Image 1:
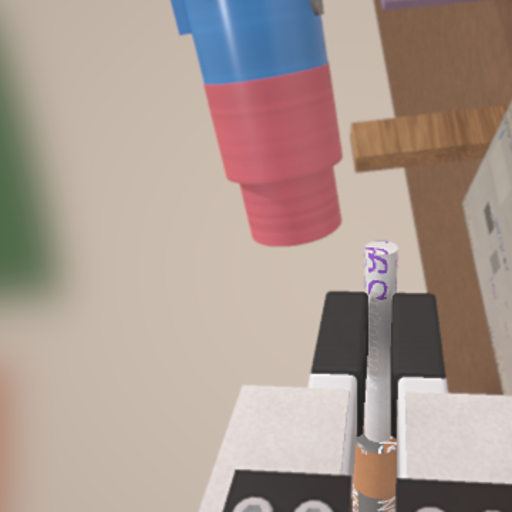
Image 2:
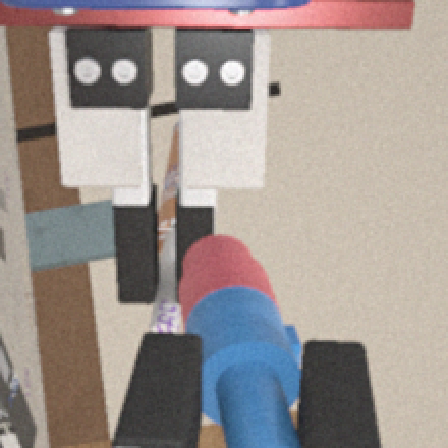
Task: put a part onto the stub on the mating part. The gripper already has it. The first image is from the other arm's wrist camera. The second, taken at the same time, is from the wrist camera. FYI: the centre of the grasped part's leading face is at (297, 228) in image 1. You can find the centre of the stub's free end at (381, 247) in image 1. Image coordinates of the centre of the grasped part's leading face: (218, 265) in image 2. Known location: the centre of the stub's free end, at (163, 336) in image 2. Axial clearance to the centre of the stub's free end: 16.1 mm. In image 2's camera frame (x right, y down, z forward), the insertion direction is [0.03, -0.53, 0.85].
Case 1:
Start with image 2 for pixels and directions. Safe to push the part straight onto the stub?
Not yet. Swing the part's tail end 7° to the left, pivoting on its leading end. Shift the part 11.0 mm to the left and 29.2 mm away from the viewer. Then guide it straight on.
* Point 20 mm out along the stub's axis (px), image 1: (383, 157)
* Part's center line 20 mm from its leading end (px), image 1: (272, 101)
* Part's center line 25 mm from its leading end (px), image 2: (234, 331)
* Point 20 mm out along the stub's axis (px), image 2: (156, 385)
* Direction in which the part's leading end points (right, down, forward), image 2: [-0.10, -0.54, 0.84]
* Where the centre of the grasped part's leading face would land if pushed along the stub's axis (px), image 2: (218, 232)
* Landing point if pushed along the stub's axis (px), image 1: (302, 313)
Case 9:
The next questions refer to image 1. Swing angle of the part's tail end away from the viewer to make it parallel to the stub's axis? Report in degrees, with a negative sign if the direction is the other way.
-1
